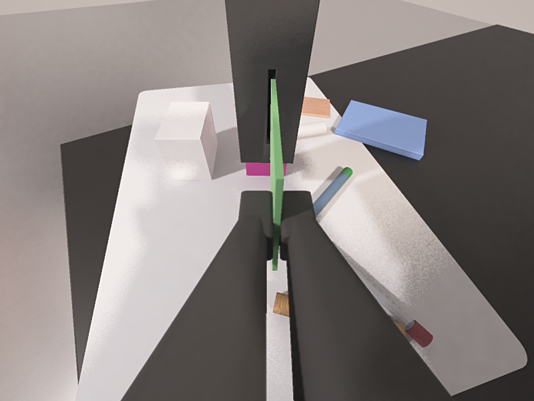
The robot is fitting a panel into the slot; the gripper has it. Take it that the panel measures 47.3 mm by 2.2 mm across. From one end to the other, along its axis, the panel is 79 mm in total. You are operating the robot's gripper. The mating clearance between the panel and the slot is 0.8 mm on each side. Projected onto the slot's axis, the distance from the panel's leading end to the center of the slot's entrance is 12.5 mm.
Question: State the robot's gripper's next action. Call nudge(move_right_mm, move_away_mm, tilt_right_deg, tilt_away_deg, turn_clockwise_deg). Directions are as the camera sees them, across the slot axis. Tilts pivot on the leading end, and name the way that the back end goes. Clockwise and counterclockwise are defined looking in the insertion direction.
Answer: nudge(-1.0, 0.5, 0, 8, 1)
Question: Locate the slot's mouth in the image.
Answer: (270,112)
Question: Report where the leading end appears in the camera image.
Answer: (272,124)
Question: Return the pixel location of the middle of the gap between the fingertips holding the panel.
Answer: (275,204)
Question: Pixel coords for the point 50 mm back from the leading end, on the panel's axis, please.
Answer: (274,178)
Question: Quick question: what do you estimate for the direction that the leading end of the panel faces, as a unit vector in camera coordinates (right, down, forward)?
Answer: [0.00, -0.71, 0.71]
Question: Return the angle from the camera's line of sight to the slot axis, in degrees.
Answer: 31°
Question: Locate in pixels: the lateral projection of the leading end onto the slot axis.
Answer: (270,124)
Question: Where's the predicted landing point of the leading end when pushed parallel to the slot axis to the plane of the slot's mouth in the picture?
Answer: (272,112)
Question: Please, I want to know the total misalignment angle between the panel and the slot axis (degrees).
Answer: 8°
